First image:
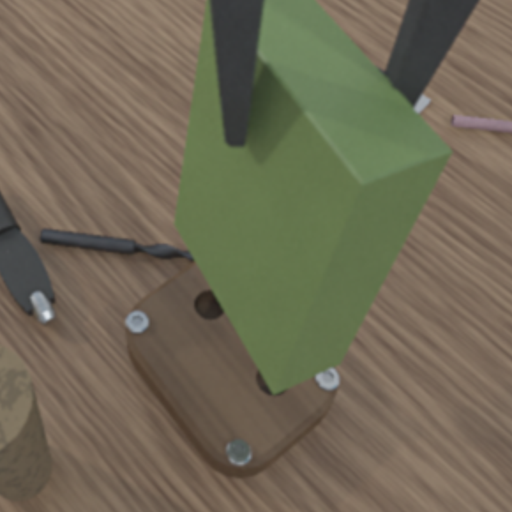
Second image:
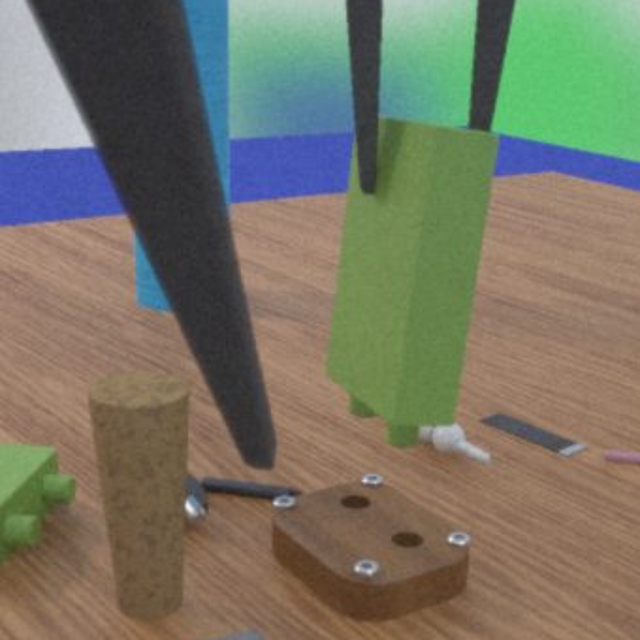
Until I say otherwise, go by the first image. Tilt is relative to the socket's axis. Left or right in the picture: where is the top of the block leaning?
Right
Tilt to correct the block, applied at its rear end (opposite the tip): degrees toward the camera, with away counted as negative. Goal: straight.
8.0°
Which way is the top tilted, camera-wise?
Away from the camera.
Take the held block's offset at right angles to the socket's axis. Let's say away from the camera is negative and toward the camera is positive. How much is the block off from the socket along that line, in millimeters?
+3.2 mm
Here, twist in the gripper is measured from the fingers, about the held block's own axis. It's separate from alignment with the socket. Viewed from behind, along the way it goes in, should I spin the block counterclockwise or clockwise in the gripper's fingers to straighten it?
clockwise
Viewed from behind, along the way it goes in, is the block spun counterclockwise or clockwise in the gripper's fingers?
counterclockwise
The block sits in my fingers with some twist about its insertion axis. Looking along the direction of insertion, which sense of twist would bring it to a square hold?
Clockwise
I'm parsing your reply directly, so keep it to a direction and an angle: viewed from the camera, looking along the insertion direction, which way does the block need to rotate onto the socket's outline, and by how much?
counterclockwise 11.7°
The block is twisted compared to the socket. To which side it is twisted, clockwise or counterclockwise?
Clockwise
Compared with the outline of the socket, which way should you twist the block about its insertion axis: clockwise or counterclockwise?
Twist it counterclockwise.
